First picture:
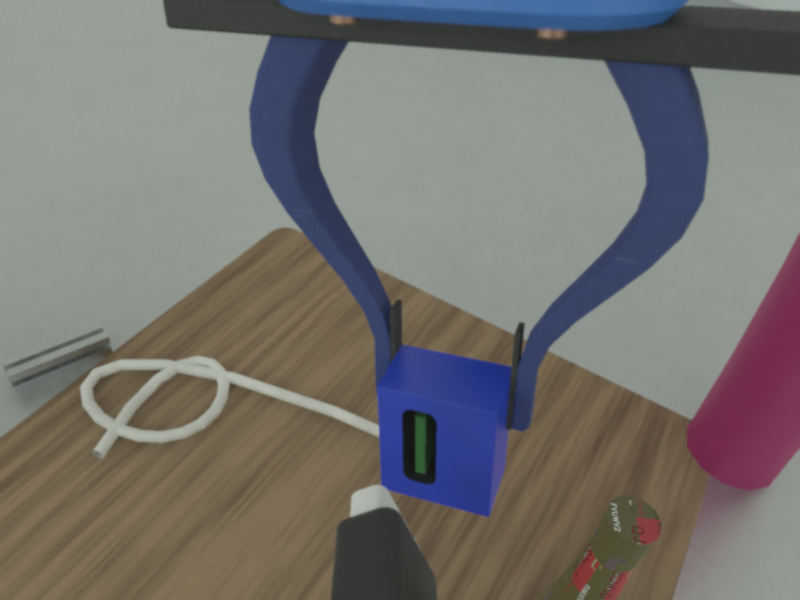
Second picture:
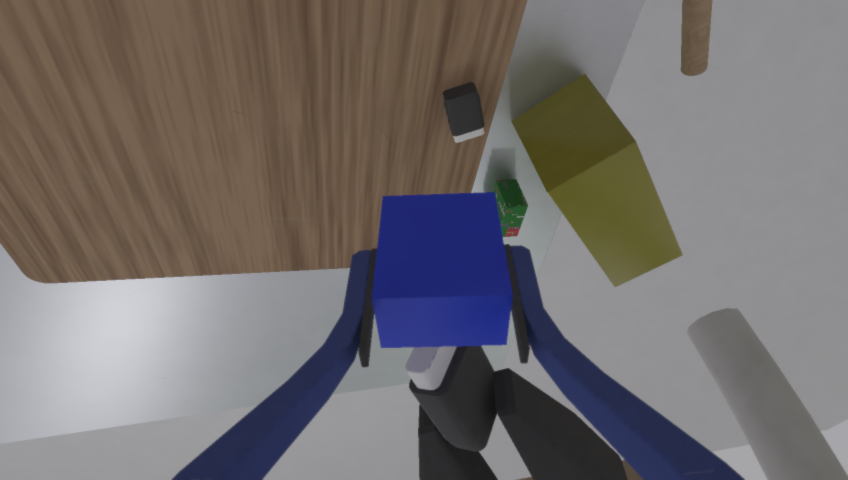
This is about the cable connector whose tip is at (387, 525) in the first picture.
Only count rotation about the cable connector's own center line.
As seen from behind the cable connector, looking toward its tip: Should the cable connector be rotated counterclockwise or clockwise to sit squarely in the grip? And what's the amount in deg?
clockwise, 23.3°
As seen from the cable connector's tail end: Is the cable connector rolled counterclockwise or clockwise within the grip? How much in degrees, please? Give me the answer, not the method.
counterclockwise, 23.3°
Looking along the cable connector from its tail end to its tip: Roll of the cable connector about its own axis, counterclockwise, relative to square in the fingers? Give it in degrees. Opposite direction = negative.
23.3
